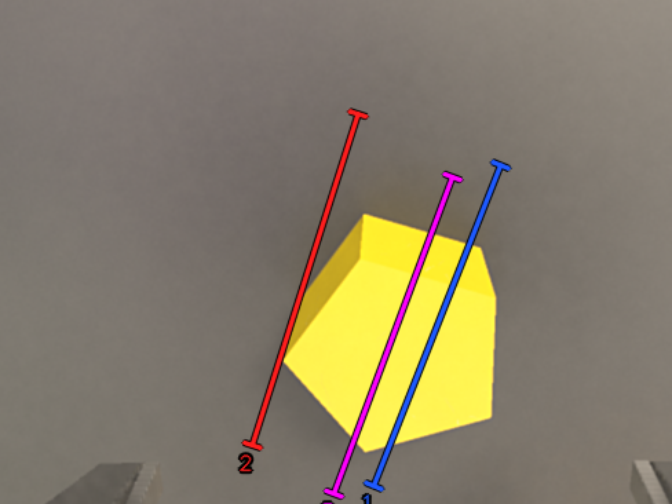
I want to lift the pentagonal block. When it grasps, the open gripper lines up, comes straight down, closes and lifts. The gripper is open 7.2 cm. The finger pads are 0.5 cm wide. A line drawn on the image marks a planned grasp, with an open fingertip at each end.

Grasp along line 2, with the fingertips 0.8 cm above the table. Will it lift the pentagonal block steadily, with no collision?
No.
